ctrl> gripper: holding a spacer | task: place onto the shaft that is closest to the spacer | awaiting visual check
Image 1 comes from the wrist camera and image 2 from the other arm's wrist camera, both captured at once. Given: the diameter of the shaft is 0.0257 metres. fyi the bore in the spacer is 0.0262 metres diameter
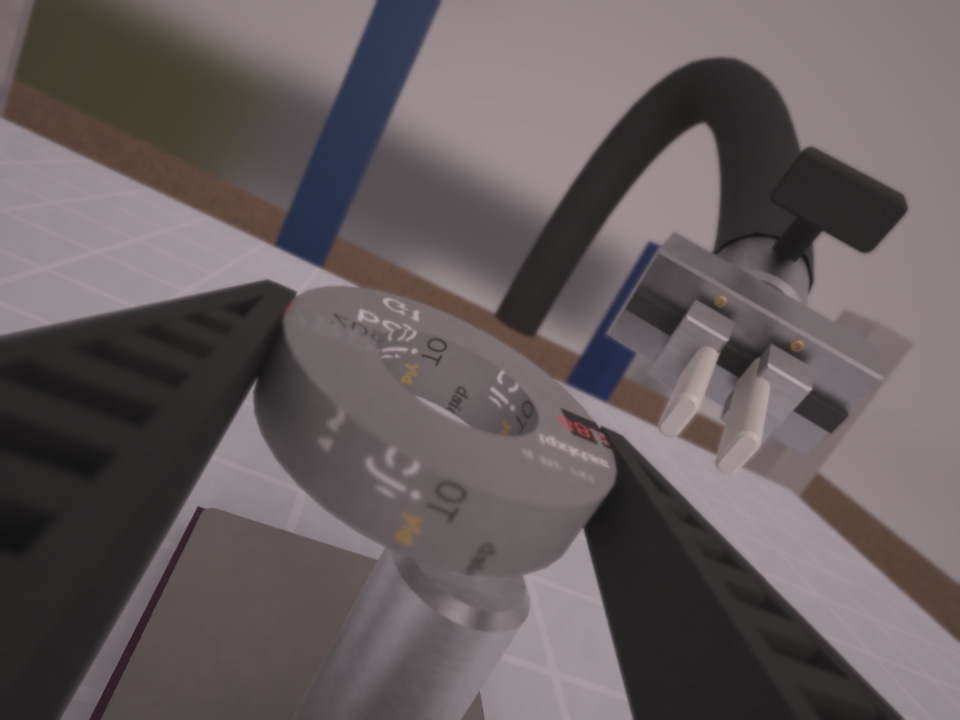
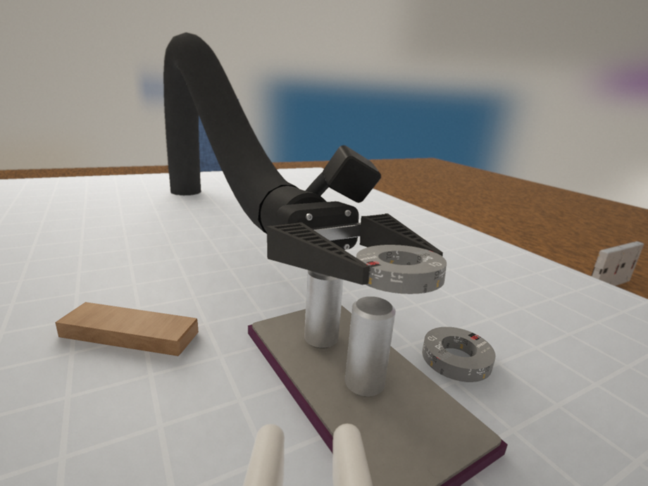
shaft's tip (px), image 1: (467, 559)
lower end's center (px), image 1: (425, 441)
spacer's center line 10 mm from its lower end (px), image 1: (455, 388)
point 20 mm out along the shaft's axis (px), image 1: (525, 461)
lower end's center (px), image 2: (399, 276)
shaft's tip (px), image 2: (374, 305)
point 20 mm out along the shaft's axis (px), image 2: (378, 275)
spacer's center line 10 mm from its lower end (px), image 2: (400, 260)
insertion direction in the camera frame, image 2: [-0.06, 0.93, 0.37]
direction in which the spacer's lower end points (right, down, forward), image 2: [-0.02, 0.96, 0.29]
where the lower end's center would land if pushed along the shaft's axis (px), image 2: (395, 300)
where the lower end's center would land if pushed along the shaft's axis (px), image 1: (380, 525)
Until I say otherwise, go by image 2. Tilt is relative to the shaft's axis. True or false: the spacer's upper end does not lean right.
true
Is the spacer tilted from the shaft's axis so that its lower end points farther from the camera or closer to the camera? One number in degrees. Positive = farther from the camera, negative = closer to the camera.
-4
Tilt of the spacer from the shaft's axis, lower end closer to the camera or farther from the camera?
closer
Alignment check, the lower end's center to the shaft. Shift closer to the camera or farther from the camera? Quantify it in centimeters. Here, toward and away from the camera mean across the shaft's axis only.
closer, 0.98 cm
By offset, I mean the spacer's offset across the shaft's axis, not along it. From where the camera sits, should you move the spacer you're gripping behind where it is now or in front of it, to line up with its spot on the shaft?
In front
